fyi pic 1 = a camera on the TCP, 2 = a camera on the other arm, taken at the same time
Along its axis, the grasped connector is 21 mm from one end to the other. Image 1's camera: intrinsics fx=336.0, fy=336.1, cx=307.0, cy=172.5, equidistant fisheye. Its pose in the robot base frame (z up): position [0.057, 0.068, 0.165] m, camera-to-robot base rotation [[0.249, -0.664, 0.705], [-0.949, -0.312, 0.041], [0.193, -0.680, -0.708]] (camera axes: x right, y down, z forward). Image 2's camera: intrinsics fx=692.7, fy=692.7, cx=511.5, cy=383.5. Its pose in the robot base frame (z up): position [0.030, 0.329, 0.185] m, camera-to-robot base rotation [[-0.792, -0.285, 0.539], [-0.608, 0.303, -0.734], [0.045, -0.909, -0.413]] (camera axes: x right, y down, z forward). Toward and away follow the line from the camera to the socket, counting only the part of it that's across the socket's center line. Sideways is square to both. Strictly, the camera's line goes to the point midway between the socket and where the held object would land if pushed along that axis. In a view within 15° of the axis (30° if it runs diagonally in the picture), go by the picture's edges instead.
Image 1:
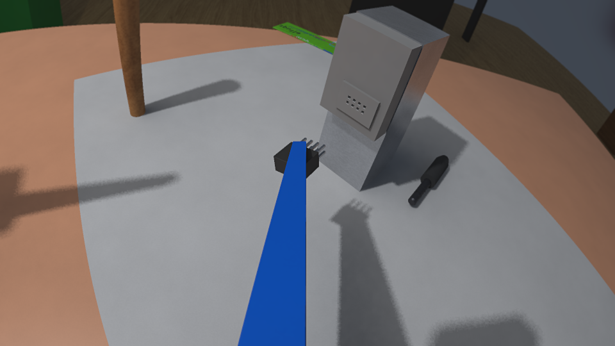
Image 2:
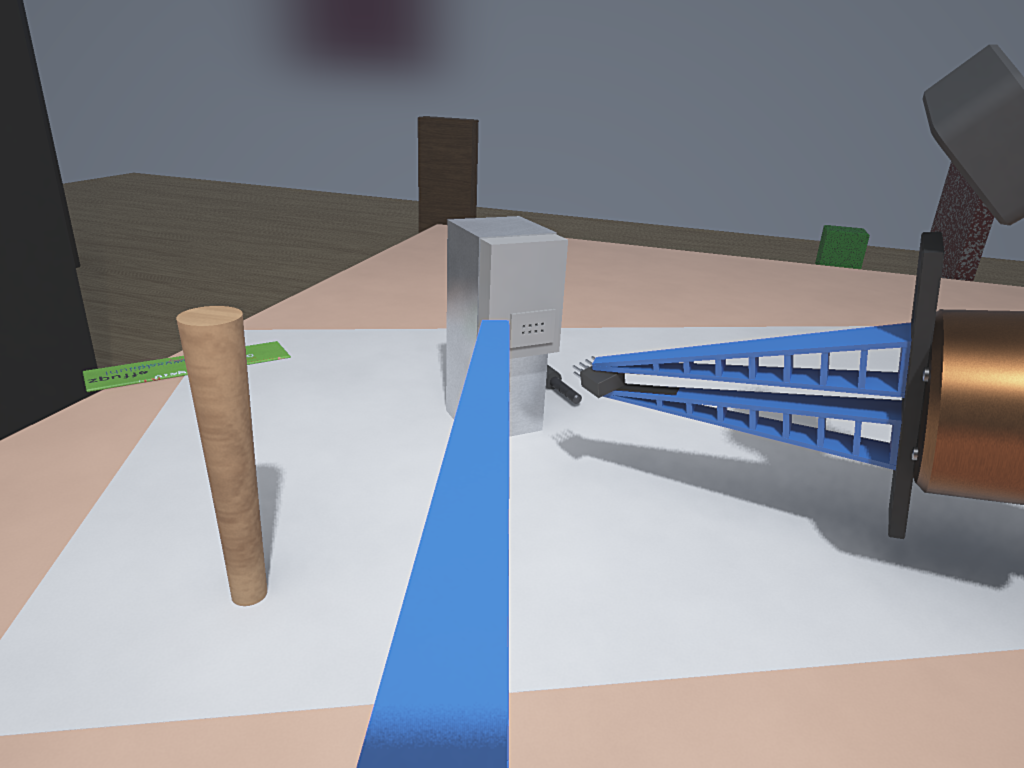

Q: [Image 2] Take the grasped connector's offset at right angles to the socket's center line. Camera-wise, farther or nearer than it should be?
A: Farther

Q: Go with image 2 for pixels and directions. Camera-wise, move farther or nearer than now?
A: Nearer

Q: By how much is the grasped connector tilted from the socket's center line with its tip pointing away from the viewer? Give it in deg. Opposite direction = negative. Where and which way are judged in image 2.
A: -7

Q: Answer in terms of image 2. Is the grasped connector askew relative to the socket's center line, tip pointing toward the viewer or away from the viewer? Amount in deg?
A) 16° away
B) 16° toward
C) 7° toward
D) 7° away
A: C

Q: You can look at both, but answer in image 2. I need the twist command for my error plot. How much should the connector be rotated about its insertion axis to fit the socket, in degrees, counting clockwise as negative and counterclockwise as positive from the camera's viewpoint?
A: -15°
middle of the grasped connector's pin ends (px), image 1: [315, 145]
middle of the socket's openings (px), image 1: [355, 104]
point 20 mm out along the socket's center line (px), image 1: [333, 117]
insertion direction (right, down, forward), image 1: [0.65, -0.45, 0.61]
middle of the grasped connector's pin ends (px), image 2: [583, 364]
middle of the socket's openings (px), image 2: [533, 328]
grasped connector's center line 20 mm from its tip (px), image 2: [610, 383]
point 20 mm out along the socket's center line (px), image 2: [552, 342]
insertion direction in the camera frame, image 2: [-0.43, -0.39, 0.81]
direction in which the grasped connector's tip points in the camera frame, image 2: [-0.52, -0.42, 0.74]
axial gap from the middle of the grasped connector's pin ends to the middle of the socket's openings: 39.9 mm
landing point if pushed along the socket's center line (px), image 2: [542, 335]
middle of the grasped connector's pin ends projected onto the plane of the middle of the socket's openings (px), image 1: [361, 116]
